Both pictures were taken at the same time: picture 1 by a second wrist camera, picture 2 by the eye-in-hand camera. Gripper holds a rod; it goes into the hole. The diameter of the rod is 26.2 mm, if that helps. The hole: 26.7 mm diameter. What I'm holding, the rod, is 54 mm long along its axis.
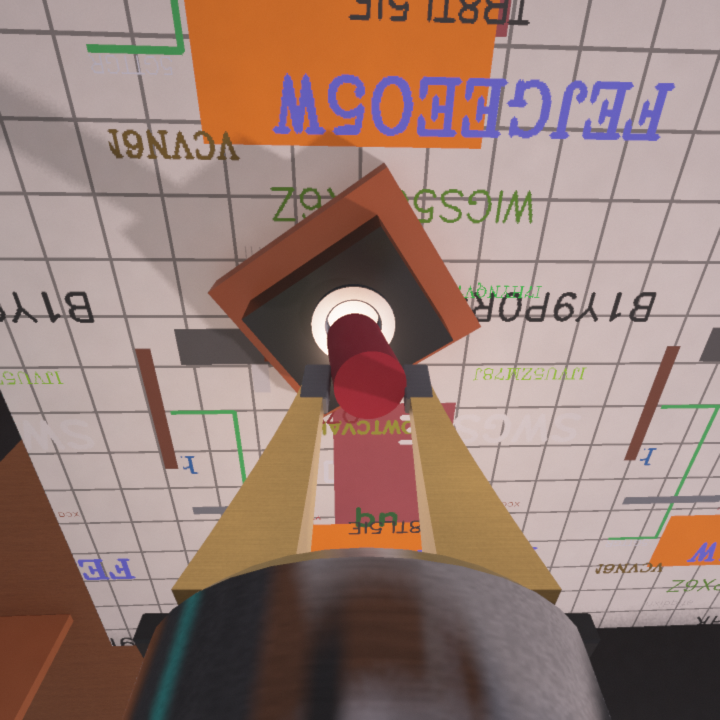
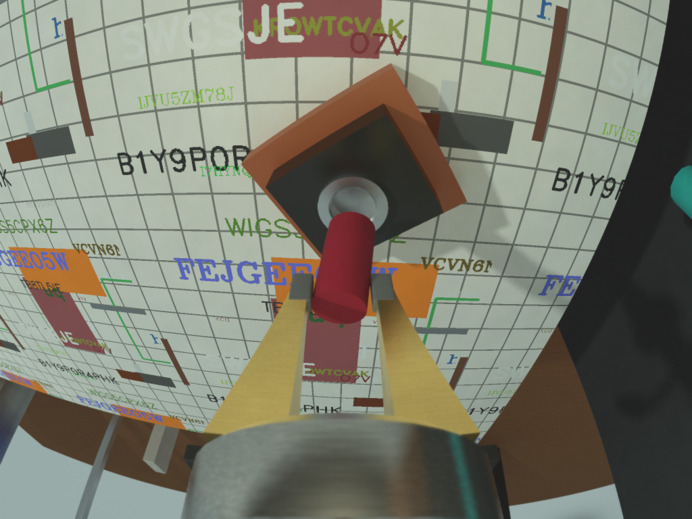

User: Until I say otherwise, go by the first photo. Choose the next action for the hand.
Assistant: Tilt the rod's tail end 5 degrees left and 9 degrees away from the camera, pivoting on its tip. Move the rod 2.2 mm away from the camera. Then slide it straight in.
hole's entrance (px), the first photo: (353, 326)
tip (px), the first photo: (354, 340)
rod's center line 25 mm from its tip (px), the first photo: (360, 358)
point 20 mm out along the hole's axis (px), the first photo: (354, 344)
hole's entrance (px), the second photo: (352, 208)
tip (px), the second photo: (351, 229)
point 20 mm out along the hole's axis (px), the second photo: (352, 226)
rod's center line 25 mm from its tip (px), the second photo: (346, 262)
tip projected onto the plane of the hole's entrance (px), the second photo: (352, 211)
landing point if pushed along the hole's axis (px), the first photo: (353, 322)
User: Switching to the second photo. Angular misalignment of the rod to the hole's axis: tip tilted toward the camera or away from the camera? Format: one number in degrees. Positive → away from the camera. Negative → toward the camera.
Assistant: -9
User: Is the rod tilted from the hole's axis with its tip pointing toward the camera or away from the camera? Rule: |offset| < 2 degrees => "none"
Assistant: toward
